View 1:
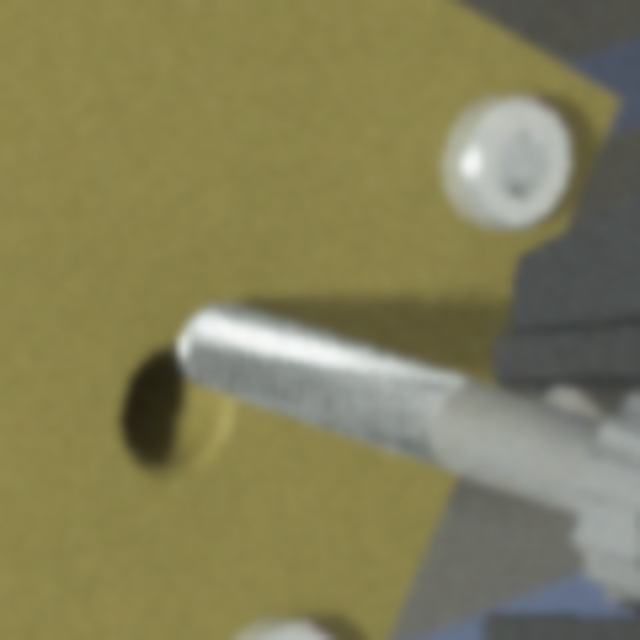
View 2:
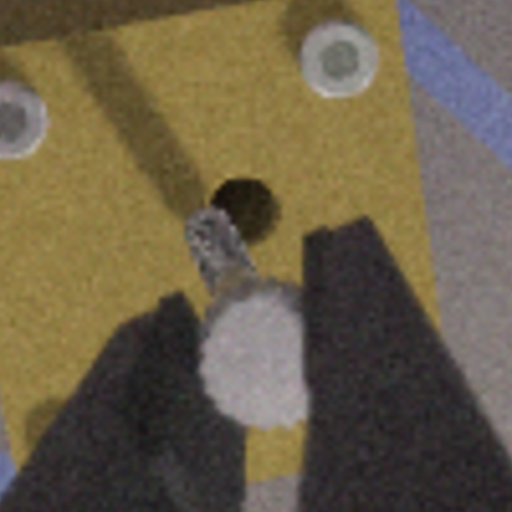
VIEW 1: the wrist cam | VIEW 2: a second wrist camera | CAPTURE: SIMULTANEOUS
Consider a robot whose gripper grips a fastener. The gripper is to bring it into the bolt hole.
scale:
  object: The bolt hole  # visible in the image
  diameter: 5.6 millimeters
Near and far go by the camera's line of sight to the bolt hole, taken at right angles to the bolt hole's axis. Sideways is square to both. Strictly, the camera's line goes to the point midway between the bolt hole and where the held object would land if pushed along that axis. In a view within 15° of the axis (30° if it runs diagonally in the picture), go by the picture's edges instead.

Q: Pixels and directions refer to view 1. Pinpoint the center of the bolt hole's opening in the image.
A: [177, 410]
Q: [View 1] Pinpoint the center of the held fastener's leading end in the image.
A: [214, 344]
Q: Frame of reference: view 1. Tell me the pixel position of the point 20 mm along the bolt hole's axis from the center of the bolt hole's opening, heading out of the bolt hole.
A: [458, 491]
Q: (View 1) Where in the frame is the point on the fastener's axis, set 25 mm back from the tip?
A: [584, 465]
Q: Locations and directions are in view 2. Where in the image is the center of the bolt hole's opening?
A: [242, 210]
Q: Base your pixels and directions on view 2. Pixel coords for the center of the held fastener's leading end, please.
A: [206, 229]
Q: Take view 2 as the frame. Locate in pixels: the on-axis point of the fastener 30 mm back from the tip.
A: [264, 344]
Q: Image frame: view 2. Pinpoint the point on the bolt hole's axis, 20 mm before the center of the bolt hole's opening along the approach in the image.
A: [275, 286]
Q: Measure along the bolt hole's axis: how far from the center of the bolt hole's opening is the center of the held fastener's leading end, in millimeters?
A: 1 mm
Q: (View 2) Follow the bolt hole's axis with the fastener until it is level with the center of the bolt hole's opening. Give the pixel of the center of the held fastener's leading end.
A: [205, 224]
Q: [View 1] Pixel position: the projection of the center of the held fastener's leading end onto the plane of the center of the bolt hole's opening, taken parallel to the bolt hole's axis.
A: [196, 340]
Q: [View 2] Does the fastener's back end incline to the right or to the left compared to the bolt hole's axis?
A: right
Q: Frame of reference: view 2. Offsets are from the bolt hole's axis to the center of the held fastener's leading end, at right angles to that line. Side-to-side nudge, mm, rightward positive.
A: 3 mm
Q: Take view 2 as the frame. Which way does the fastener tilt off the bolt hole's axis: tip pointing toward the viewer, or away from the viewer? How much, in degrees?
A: away, 1°
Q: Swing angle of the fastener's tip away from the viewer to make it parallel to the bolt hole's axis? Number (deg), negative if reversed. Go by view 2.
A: -1
